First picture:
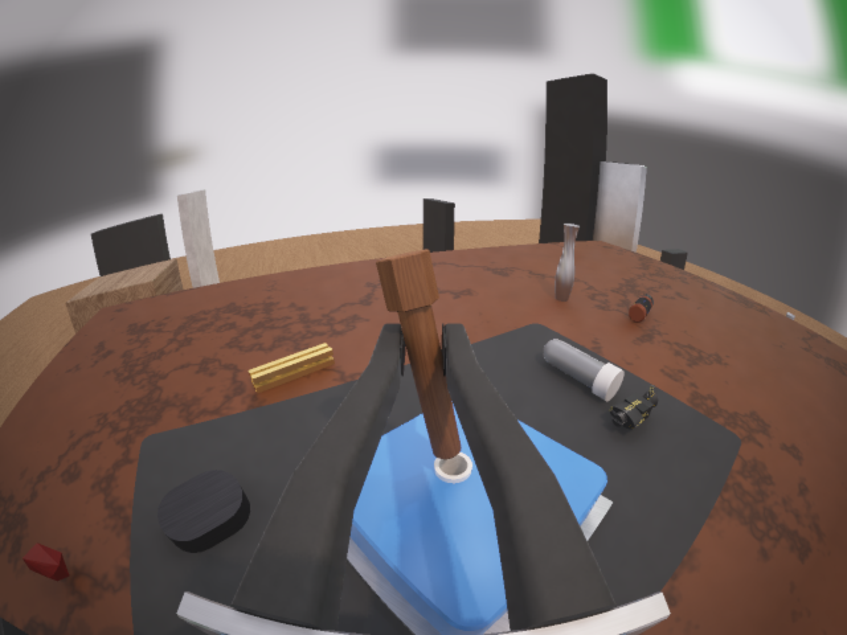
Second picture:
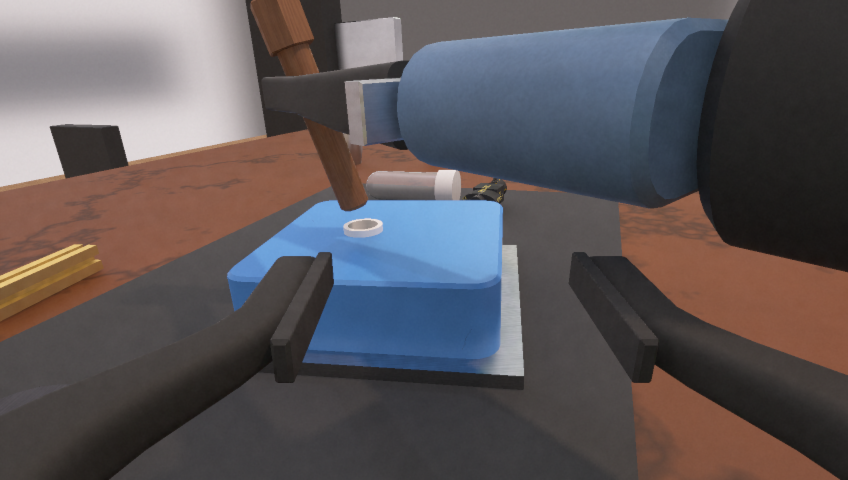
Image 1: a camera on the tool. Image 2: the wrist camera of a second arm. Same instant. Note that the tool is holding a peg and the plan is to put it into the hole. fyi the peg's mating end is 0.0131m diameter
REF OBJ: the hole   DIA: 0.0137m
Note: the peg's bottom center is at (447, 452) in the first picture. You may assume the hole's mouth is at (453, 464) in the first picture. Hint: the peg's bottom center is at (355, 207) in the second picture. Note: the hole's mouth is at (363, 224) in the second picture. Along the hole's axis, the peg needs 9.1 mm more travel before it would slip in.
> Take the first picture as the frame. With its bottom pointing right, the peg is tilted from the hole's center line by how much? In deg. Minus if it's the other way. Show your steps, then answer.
Bottom at (447, 452)
50 mm back along its center line: (424, 352)
If it were straight, that would be at (453, 360)
The difference has a component of 30.5 px left
At about 2.65 px/mm, that's 30.5 / 2.65 = 11.5 mm
Its tail end leans asin(11.5 / 50) = 13° that way, so its bottom points right
=> 13

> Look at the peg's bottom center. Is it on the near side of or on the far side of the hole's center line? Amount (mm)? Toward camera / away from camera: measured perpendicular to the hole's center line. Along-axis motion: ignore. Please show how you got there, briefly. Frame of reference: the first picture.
The first picture: bottom at (447, 452), hole at (453, 464)
The second picture: bottom at (355, 207), hole at (363, 224)
Let g be the gap along the axis, d the offset away from the first picture's camera, and s the offset to the right in the first picture
s ≈ -3.0 mm
In the first picture it looks 5.3 mm out along the axis: 0.64 g + 0.77 d + 0.01 s = 5.3
In the second picture it looks 8.1 mm out along the axis: 0.95 g + 0.28 d + 0.13 s = 8.1
Solving: g = 9.1 mm, d = -0.7 mm
=> near side, 0.7 mm

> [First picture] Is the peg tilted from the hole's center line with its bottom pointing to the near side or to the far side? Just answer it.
near side
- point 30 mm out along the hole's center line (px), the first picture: (457, 418)
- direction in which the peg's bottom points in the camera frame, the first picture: [0.21, 0.95, 0.25]
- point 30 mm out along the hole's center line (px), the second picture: (356, 159)
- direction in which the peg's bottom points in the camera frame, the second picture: [0.32, 0.89, 0.33]
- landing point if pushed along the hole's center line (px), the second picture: (357, 226)
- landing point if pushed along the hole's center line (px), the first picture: (446, 465)

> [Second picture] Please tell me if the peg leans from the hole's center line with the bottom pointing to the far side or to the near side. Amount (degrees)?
near side, 3°

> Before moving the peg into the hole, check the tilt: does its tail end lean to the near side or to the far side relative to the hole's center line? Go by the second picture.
far side

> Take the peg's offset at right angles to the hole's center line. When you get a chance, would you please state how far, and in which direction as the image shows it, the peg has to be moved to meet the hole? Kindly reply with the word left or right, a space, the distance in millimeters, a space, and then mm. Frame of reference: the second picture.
right 2.5 mm

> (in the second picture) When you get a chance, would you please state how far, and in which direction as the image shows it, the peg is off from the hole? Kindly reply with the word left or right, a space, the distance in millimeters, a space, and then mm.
left 2.5 mm
